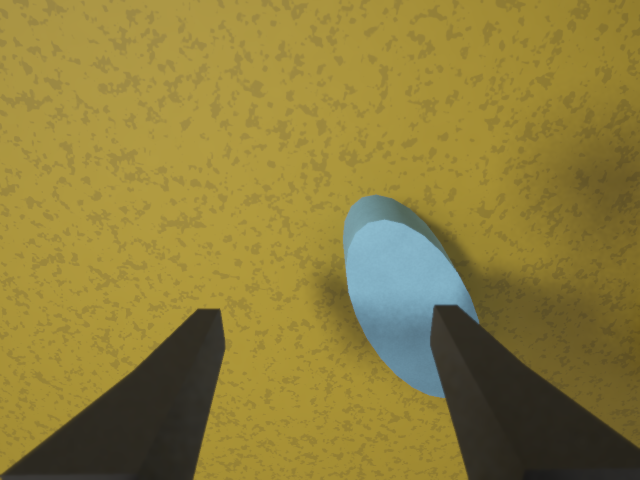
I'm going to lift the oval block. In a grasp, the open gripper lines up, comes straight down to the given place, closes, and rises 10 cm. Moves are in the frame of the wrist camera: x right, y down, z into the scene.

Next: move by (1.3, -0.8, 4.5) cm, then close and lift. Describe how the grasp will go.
A finger hits the oval block on the way in.

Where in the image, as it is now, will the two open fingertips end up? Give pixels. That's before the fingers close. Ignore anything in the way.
(281, 283) and (435, 281)

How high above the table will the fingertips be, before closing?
1.8 cm

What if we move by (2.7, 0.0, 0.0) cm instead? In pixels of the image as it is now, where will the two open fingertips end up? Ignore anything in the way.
(313, 327) and (522, 323)

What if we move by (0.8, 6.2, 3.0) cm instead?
(263, 479) and (432, 477)

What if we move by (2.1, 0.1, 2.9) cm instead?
(298, 314) and (468, 311)

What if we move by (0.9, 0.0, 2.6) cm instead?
(263, 312) and (436, 309)
